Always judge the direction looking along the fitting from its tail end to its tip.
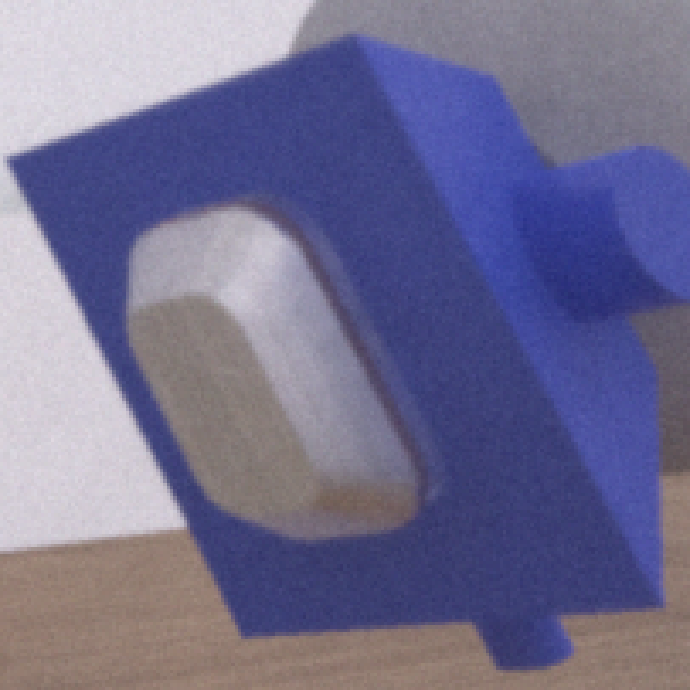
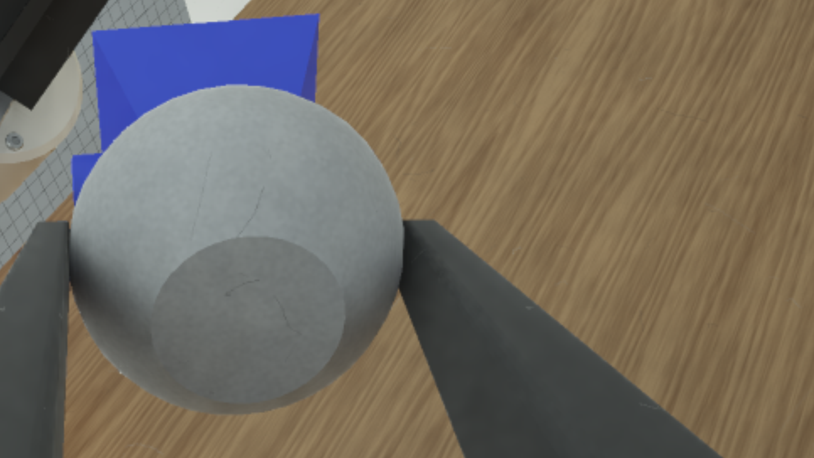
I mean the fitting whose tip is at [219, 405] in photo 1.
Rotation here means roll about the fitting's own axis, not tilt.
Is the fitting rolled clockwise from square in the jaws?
no
